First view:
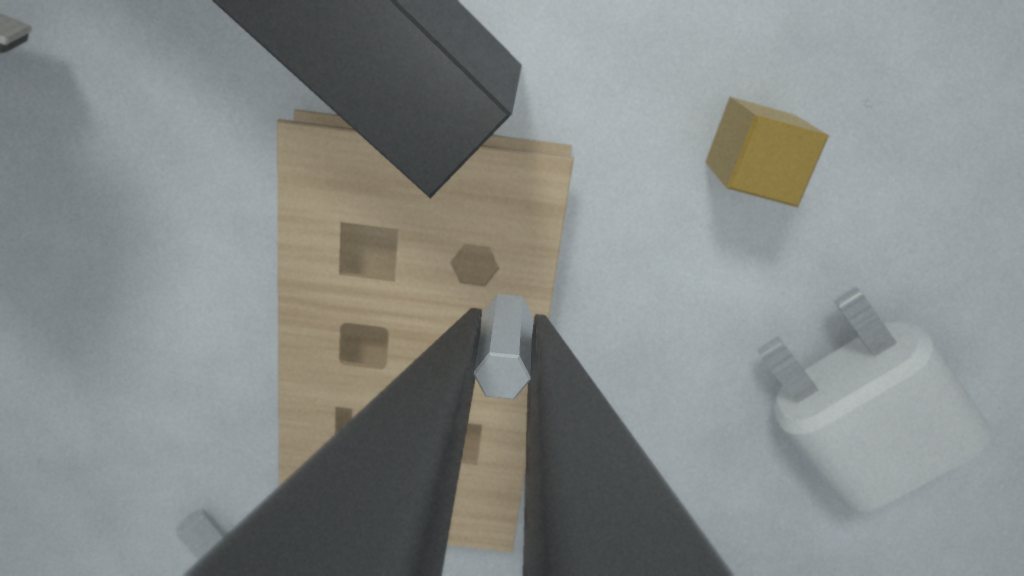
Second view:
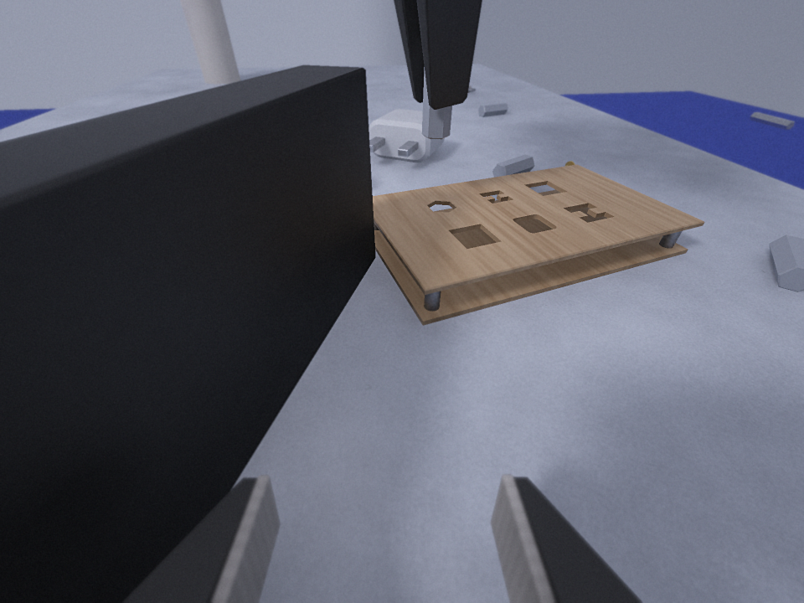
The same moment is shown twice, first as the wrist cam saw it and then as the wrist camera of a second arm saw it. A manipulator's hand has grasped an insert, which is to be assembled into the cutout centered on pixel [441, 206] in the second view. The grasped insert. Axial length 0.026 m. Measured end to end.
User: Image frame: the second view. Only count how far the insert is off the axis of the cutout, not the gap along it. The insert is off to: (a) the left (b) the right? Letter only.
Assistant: a
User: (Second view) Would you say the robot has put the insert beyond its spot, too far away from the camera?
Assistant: Yes
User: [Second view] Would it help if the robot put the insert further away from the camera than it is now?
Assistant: No
